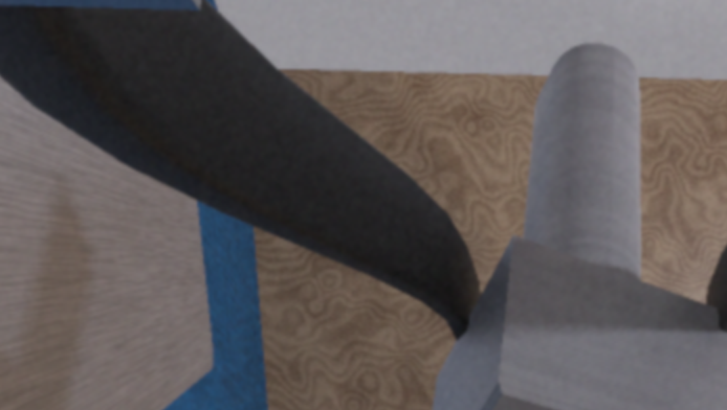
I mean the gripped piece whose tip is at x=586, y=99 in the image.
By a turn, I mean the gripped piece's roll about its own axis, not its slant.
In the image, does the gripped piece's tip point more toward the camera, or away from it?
Away

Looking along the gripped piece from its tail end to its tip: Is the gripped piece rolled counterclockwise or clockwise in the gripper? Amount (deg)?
Clockwise, 24°

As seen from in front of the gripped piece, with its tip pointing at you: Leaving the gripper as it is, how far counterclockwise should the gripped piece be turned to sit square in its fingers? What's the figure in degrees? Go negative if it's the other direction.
-24
